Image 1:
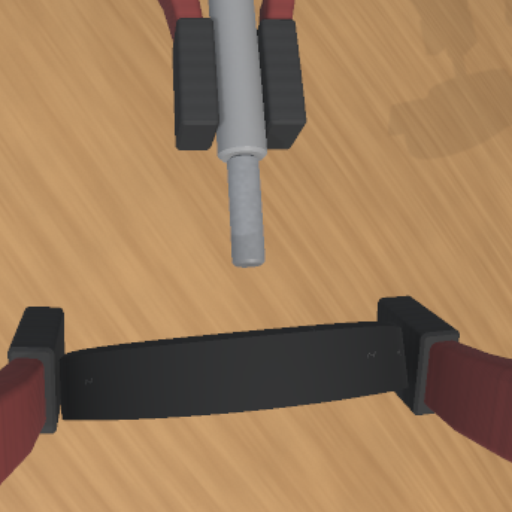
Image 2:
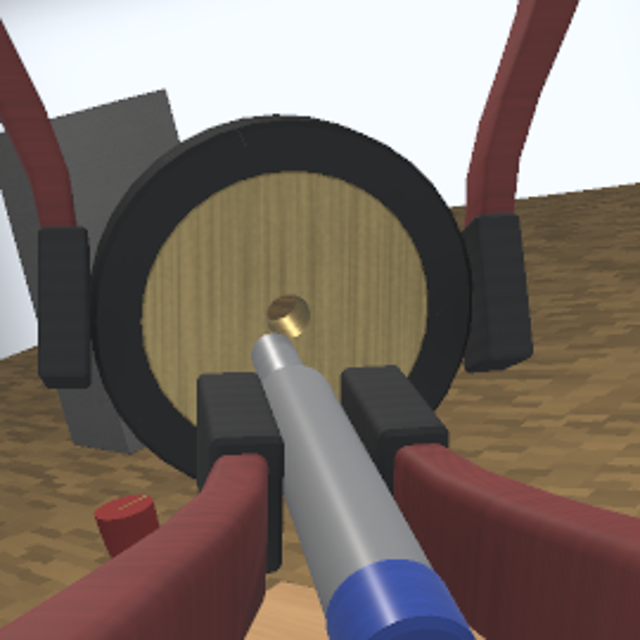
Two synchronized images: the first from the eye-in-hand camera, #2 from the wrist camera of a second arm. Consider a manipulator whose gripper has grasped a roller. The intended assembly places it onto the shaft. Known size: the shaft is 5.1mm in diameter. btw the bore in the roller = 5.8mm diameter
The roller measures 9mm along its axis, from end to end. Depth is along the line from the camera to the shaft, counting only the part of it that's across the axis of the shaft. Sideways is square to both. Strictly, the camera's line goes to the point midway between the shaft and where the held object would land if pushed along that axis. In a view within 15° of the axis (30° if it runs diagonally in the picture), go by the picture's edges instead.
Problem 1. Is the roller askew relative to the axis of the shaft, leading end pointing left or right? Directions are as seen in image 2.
right
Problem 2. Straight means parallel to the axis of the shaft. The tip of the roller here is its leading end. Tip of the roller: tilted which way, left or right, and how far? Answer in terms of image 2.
2.5° to the right
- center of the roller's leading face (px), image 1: (230, 345)
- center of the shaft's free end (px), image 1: (248, 265)
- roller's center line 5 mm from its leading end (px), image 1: (232, 378)
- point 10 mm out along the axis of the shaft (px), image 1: (251, 329)
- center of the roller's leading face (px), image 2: (288, 316)
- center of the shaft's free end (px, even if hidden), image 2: (272, 353)
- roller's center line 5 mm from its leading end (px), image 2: (281, 307)
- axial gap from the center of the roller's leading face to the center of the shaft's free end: 12.5 mm
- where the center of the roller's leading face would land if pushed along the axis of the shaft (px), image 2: (302, 342)
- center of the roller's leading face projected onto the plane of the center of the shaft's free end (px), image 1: (226, 264)
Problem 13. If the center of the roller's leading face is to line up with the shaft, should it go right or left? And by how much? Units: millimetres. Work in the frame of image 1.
right, 3.3 mm
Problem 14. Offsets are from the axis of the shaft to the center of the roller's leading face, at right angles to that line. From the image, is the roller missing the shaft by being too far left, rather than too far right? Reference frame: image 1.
Yes
